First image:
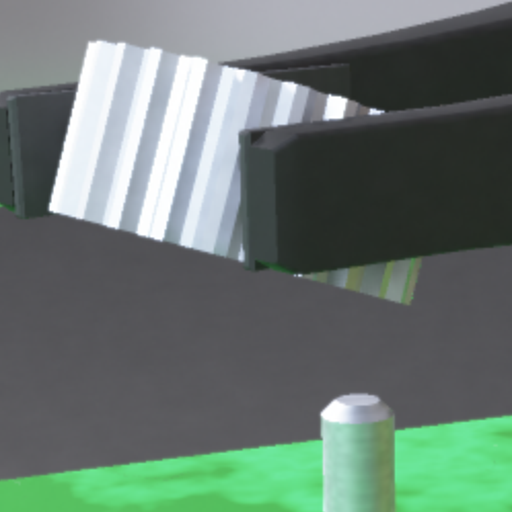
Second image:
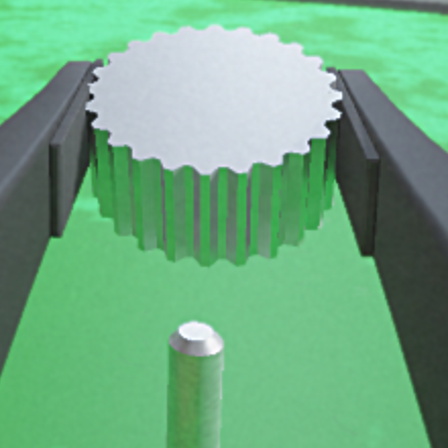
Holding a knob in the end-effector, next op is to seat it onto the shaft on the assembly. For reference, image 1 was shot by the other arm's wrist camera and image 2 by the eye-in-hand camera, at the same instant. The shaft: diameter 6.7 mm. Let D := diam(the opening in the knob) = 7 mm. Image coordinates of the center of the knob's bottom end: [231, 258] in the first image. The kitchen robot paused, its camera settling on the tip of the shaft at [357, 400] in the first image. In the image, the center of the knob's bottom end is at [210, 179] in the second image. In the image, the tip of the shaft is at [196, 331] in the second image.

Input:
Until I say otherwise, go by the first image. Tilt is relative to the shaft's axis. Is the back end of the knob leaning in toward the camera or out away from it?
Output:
away
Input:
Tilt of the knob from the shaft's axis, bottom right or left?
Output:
left
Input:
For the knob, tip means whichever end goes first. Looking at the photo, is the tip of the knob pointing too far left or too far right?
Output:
It's pointing too far left.
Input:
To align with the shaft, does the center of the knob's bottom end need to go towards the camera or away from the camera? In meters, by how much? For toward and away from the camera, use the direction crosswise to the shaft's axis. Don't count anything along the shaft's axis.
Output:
away, 0.007 m
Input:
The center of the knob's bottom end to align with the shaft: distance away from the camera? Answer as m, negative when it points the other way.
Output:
0.007
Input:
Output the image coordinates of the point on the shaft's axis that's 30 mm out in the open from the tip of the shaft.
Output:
[350, 66]
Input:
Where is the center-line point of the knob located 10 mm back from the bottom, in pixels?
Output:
[260, 143]
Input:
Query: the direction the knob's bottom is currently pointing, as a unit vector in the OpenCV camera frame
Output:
[-0.25, 0.96, 0.09]
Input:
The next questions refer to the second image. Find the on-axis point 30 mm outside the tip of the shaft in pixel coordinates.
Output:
[202, 94]
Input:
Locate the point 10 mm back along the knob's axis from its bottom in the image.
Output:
[210, 118]
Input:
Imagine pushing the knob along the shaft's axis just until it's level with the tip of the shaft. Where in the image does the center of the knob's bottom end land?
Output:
[207, 283]
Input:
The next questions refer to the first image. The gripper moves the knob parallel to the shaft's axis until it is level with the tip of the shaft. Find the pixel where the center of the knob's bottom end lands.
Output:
[238, 424]
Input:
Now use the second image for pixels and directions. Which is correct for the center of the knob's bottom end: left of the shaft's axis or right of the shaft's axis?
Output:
right
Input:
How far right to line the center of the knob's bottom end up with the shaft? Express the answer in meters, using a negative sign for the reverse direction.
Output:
-0.001
